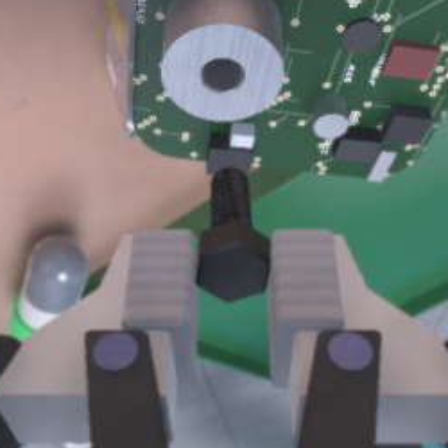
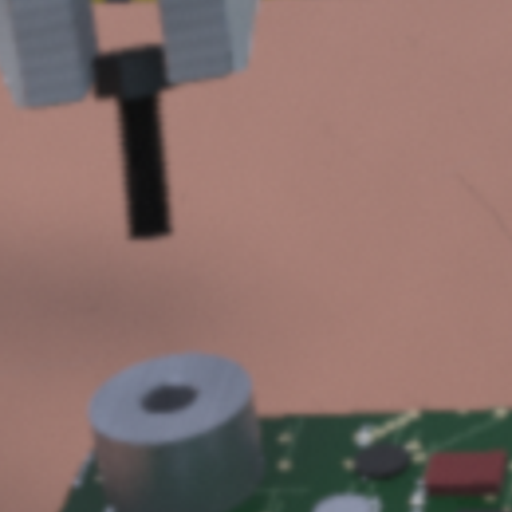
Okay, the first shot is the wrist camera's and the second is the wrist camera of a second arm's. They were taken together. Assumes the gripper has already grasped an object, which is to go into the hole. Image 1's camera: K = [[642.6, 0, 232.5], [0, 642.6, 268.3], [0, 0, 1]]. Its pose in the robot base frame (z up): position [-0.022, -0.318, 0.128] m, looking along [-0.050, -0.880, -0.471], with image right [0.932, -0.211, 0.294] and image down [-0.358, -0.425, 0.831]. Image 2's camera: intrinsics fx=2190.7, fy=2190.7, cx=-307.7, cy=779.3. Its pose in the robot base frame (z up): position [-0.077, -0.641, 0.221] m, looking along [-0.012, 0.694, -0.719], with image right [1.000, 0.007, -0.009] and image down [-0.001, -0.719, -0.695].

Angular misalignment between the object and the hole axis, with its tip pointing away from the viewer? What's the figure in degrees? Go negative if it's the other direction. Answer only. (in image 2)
-18.1
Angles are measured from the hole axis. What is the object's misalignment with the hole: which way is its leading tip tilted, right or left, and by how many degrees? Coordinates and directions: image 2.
Left, 4.6 degrees
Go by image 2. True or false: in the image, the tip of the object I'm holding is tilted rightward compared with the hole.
False
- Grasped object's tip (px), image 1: x=229, y=182
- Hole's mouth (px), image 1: x=222, y=76
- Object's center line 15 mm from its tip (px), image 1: x=232, y=240
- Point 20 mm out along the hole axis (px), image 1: x=221, y=163
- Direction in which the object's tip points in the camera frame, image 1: [-0.03, -0.63, 0.78]
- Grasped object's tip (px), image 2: x=150, y=236
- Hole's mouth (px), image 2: x=168, y=397
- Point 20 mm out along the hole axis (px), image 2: x=145, y=263
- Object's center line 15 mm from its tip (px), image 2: x=139, y=113
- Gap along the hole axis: 23.8 mm
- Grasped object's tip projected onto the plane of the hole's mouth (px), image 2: x=178, y=396
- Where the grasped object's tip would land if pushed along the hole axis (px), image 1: x=230, y=77
